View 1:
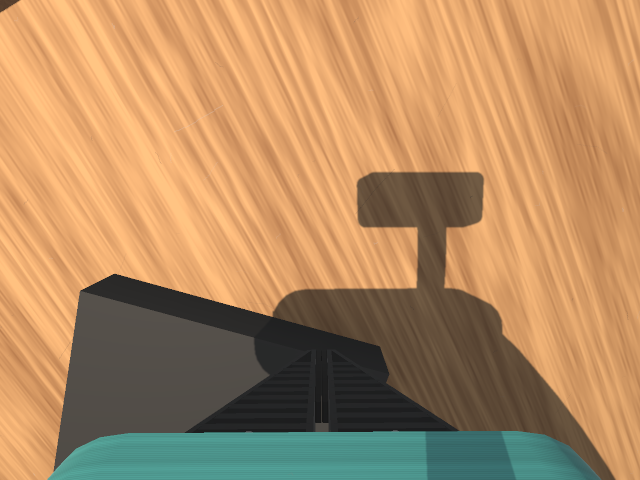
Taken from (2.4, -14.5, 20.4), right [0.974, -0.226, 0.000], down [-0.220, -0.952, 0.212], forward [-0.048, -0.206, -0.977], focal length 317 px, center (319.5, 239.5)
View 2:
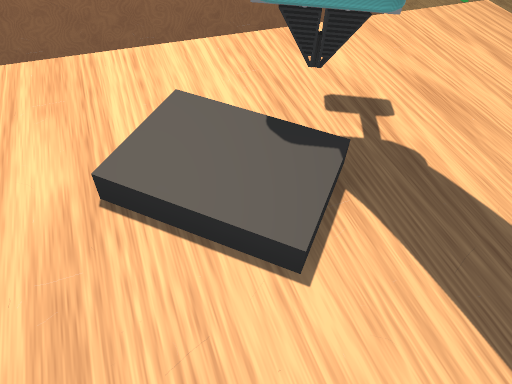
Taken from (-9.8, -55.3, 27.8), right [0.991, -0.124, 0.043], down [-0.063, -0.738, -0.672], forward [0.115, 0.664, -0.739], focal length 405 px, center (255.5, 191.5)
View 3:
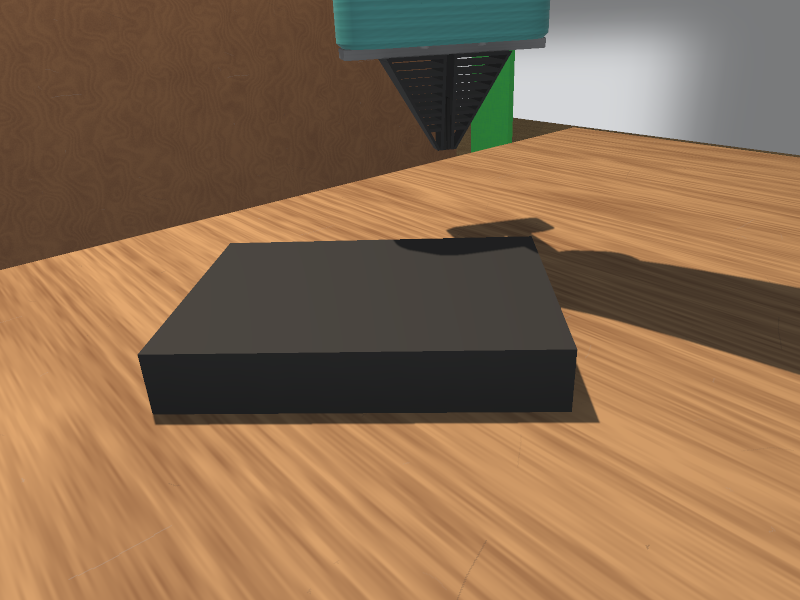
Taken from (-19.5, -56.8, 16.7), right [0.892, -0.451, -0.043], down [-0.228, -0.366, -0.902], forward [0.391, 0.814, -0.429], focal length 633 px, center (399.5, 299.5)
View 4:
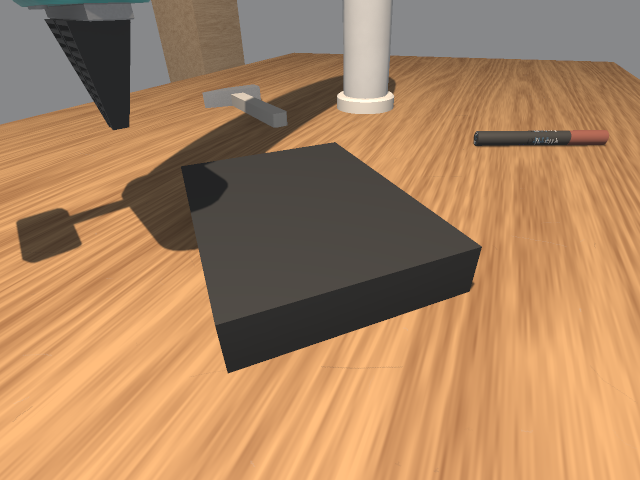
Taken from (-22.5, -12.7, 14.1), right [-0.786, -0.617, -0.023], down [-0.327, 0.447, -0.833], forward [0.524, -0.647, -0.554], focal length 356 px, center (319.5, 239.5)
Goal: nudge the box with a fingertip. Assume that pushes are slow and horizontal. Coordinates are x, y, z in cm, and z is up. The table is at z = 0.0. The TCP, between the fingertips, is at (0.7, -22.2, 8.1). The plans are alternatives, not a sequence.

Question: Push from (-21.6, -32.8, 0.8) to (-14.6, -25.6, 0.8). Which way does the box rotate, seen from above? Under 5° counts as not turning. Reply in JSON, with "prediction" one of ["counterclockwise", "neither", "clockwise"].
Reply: {"prediction": "clockwise"}

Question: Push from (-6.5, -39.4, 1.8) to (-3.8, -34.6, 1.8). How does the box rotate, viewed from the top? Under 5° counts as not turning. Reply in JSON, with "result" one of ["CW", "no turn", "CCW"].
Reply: {"result": "CCW"}

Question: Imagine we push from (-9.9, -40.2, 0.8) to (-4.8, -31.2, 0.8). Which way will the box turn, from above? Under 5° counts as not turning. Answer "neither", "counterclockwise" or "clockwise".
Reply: counterclockwise

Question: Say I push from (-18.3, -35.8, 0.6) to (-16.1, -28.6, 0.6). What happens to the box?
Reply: It slides, and turns clockwise by about 15° (seen from above).

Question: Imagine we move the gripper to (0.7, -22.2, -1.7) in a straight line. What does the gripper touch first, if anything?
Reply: The table
